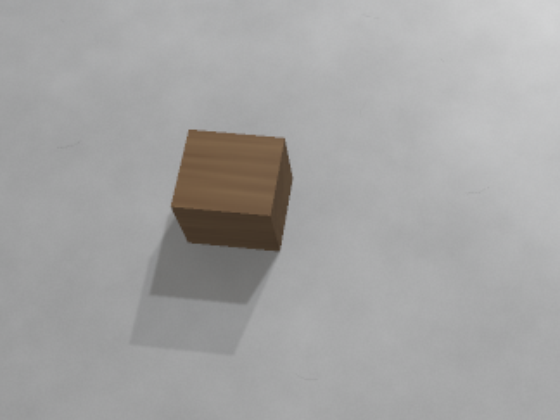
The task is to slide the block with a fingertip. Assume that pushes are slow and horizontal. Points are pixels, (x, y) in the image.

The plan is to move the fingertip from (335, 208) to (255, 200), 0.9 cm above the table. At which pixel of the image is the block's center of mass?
(235, 191)

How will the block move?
It slides along with almost no turn.
